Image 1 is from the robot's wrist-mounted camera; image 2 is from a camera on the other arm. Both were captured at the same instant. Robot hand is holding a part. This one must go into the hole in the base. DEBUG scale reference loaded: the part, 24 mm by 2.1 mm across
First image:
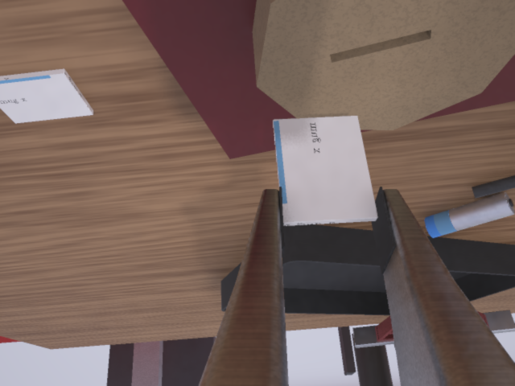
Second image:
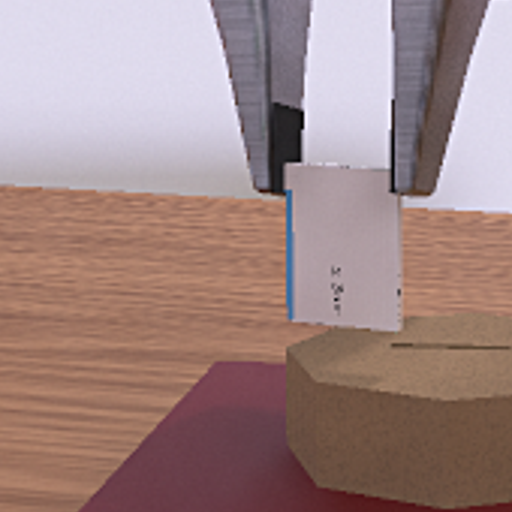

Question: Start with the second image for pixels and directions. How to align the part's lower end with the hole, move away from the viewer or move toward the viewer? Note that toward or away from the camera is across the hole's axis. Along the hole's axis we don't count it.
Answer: away
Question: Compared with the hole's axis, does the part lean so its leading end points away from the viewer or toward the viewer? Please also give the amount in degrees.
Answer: 0°
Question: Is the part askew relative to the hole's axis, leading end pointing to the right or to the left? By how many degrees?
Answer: 0°
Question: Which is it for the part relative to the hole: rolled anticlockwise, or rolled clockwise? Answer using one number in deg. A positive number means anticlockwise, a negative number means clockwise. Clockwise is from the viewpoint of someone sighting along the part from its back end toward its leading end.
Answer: -16
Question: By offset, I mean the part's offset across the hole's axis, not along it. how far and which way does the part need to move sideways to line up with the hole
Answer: 22 mm right
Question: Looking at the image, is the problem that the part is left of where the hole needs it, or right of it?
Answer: It's left of it.
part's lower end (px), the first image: [314, 119]
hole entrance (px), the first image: [379, 46]
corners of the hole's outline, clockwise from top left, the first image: [329, 54], [431, 29], [430, 38], [331, 62]
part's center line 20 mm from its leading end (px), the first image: [324, 180]
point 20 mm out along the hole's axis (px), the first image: [395, 110]
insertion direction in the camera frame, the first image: [-0.06, -0.89, 0.45]
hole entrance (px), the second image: [450, 346]
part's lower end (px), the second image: [344, 326]
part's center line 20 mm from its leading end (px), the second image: [343, 226]
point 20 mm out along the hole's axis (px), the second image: [450, 252]
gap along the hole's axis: 0.7 cm
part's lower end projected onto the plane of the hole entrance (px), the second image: [344, 362]
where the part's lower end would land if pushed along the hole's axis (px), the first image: [311, 98]
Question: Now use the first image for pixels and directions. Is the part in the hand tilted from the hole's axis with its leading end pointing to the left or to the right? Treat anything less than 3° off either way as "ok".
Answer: ok
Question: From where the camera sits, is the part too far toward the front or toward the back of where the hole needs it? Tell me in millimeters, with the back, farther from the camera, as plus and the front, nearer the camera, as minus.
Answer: +14 mm
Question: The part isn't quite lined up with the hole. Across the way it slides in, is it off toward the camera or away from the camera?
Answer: away
